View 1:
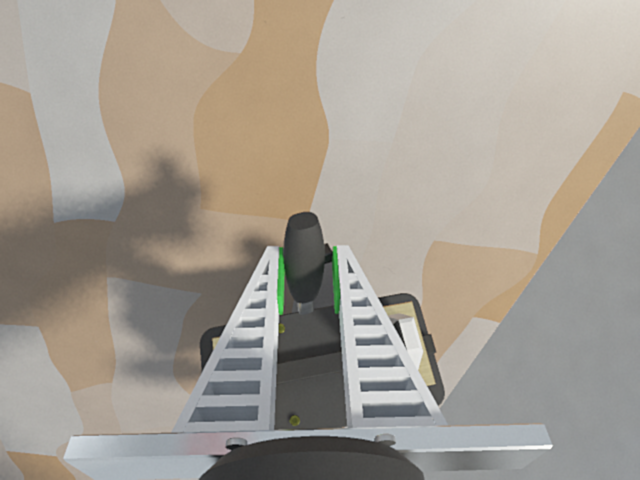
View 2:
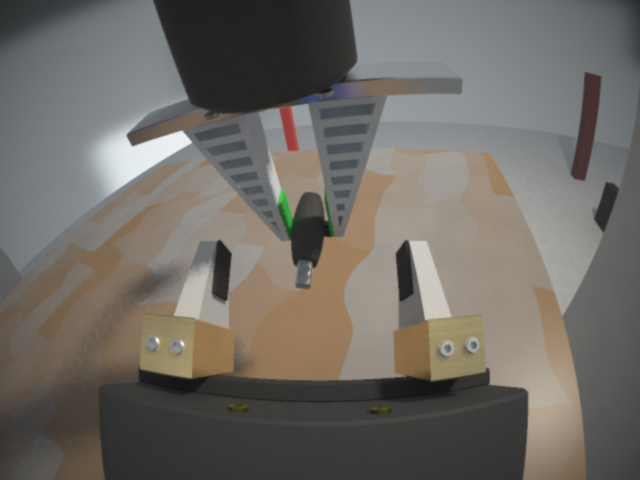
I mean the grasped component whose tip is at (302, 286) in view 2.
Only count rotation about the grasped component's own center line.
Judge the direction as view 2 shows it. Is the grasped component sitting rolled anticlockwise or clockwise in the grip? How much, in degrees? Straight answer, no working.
19 degrees clockwise
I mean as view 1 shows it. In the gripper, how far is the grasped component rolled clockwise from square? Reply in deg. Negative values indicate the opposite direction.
-19
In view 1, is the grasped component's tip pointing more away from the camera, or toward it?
away
